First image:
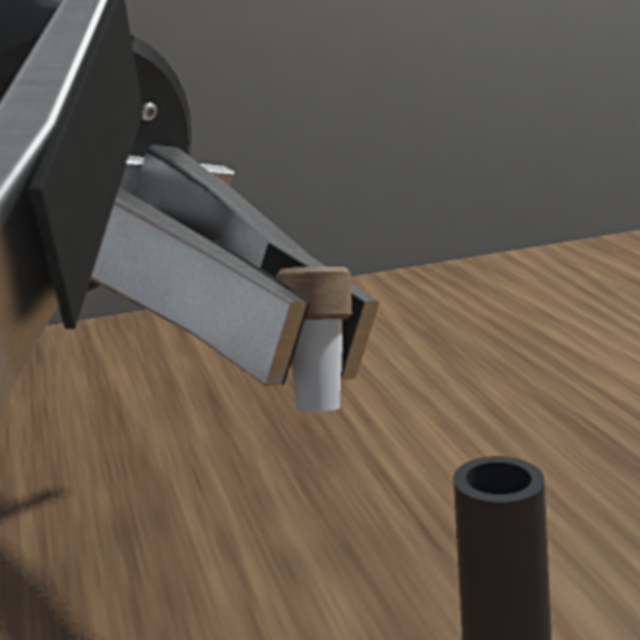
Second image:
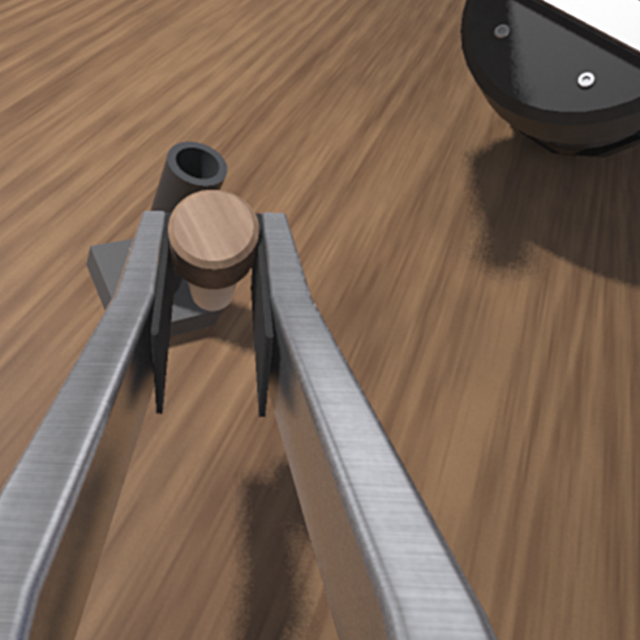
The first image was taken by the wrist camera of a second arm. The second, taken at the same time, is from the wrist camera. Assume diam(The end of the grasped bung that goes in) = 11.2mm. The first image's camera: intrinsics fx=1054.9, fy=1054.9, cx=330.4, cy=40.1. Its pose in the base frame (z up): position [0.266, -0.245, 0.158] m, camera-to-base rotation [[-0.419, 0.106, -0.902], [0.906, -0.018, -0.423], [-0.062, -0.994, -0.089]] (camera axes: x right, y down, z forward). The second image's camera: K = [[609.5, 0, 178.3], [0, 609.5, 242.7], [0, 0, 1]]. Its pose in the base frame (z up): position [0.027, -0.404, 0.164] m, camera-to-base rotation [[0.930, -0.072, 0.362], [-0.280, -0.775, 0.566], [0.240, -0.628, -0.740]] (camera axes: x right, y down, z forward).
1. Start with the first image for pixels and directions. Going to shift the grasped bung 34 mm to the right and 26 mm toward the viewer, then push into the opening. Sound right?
No. Tilt the grasped bung's top 20.4° toward the viewer, pivoting on its tip. Then make that move, and push it straight in.
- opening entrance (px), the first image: [498, 477]
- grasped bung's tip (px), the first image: [317, 409]
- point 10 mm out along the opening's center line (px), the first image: [495, 424]
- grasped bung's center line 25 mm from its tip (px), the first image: [313, 284]
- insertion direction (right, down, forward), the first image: [0.06, 0.99, 0.09]
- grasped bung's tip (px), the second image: [212, 291]
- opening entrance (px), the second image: [197, 162]
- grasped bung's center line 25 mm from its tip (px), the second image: [213, 234]
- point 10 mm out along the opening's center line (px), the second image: [208, 133]
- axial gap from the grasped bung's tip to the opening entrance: 3 mm
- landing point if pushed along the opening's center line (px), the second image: [209, 297]
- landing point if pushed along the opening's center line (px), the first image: [318, 421]
